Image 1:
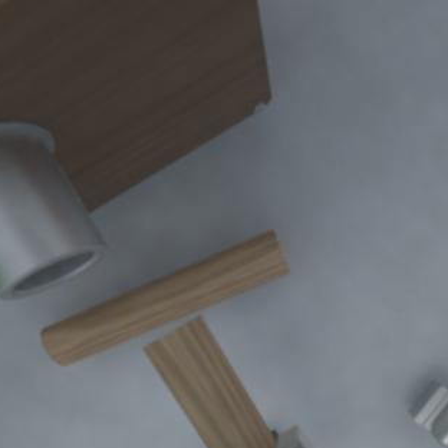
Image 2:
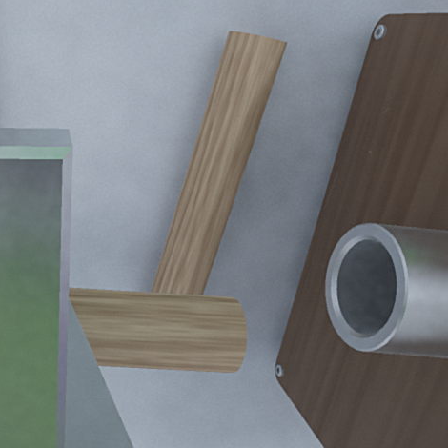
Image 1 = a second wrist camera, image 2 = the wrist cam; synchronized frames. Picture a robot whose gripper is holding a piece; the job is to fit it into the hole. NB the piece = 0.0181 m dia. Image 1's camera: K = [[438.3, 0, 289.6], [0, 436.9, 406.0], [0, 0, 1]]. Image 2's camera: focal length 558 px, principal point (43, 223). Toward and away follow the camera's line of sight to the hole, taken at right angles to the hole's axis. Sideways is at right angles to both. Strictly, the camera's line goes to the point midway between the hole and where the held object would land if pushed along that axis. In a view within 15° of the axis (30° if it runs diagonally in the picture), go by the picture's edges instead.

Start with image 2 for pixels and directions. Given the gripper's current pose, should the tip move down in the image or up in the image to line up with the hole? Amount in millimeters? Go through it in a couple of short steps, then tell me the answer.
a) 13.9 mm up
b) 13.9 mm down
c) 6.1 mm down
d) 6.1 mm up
Tip at (231, 334), hole at (360, 286)
Gap along the axis ≈ 25.6 mm
Pushed straight in, it lands at (332, 342)
Its miss has a component of 59.0 px down in the image
Scale that way ≈ 4.24 px/mm
Offset = 59.0 / 4.24 = 13.9 mm
Answer: a

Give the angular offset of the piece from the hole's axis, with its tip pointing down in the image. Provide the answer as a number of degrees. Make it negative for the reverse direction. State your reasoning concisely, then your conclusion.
Tip at (231, 334)
30 mm back along its center line: (108, 327)
If it were straight, that would be at (109, 324)
The difference has a component of 3.4 px down in the image
At about 4.23 px/mm, that's 3.4 / 4.23 = 0.8 mm
Its tail end leans asin(0.8 / 30) = 2° that way, so its tip points up in the image
Answer: -2

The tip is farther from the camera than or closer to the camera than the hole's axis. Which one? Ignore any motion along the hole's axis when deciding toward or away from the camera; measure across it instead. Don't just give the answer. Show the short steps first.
Image 2: tip at (231, 334), hole at (360, 286)
Image 1: tip at (171, 331), hole at (56, 274)
Let g be the gap along the axis, d the offset away from image 2's camera, and s the offset downward in image 2
s ≈ 13.9 mm
In image 2 it looks 26.7 mm out along the axis: 0.83 g + 0.55 d - 0.03 s = 26.7
In image 1 it looks 16.9 mm across the axis (right is positive): 0.79 d + 0.62 s = 16.9
Solving: g = 25.7 mm, d = 10.5 mm
Answer: Farther
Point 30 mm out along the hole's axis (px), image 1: (123, 376)
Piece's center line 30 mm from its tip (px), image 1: (228, 422)
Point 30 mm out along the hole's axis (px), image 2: (234, 274)
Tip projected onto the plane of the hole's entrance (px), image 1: (118, 241)
